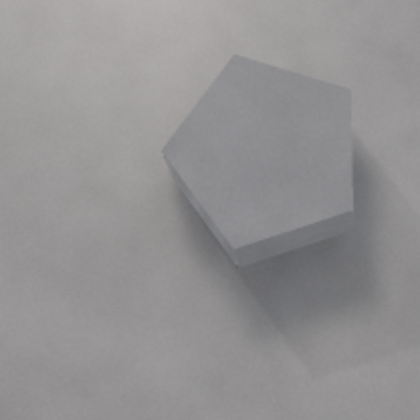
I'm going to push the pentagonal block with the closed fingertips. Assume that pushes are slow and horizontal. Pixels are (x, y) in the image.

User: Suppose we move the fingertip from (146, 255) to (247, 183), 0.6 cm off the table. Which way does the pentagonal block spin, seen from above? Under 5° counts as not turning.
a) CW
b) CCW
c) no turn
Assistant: c
